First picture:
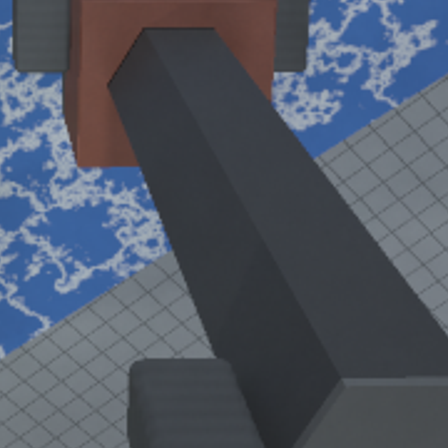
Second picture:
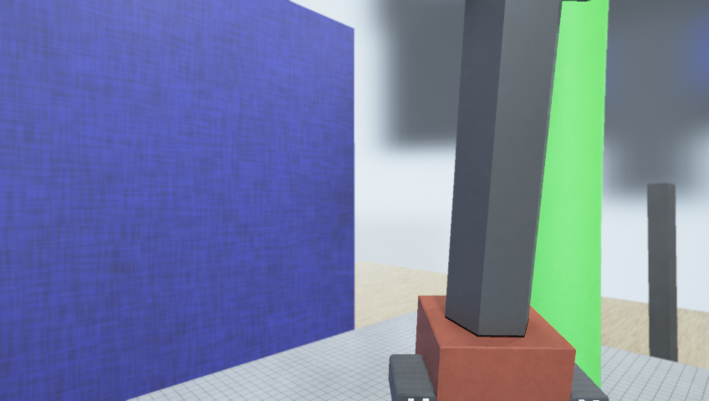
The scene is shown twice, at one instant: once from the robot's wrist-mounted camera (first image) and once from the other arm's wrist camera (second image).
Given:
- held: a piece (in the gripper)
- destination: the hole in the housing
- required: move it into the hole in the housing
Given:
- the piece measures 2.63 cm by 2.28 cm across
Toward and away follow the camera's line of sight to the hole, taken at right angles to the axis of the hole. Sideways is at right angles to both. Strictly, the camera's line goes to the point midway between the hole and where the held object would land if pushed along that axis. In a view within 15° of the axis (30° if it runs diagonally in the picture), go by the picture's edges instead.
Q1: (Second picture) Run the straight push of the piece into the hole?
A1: Yes. It's lined up and straight, so slide it straight in.
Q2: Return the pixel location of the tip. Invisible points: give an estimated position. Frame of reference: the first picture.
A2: x=176, y=85
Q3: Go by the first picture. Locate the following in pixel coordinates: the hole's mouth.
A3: x=176, y=85
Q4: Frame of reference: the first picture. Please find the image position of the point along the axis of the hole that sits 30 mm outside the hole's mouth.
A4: x=212, y=150
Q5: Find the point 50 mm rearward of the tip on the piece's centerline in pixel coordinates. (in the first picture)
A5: x=244, y=205
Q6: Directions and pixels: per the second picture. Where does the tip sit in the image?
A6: x=486, y=317
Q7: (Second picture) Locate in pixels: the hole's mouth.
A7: x=486, y=317
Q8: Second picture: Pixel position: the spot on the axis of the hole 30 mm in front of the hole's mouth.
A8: x=494, y=224
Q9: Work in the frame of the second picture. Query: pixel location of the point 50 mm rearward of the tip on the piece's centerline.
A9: x=500, y=156
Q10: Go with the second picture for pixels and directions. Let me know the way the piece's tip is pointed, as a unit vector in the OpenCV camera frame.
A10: [-0.02, 0.98, 0.18]
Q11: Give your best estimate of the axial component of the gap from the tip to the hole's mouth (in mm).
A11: 0.1 mm
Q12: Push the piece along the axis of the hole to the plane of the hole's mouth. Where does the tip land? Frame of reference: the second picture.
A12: x=486, y=317
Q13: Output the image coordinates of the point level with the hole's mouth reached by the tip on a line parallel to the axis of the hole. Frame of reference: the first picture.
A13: x=176, y=85
